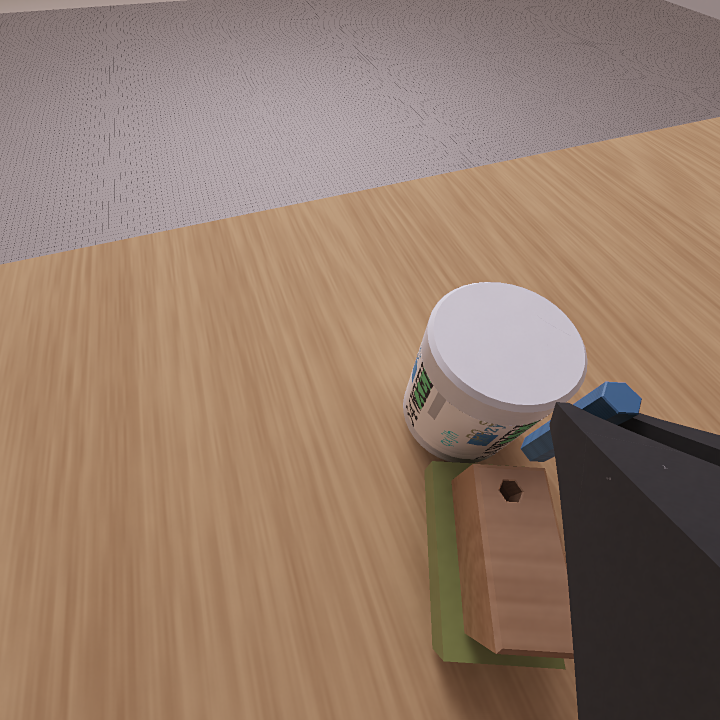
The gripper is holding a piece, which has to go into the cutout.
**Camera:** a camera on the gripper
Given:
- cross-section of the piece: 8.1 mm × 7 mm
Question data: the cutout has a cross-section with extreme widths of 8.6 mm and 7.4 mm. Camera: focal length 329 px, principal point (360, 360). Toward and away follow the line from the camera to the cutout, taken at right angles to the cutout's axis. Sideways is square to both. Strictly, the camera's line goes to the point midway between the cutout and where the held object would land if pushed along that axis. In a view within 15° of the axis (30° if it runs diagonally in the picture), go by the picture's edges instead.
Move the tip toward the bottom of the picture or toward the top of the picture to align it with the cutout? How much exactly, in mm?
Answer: down, 7.7 mm
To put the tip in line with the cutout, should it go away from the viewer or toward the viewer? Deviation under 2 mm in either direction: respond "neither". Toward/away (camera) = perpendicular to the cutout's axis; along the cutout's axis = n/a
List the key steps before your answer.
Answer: Tip at (533, 449), cutout at (511, 490)
Gap along the axis ≈ 32.4 mm
Pushed straight in, it lands at (493, 474)
Its miss has a component of 6.5 px toward the viewer
Scale that way ≈ 2.46 px/mm
Offset = 6.5 / 2.46 = 2.6 mm
Answer: away
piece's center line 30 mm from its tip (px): (599, 410)
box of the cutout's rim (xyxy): [500, 480, 522, 502]
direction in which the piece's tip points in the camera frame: [-0.02, 0.52, 0.86]
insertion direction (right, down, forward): [-0.02, 0.52, 0.86]
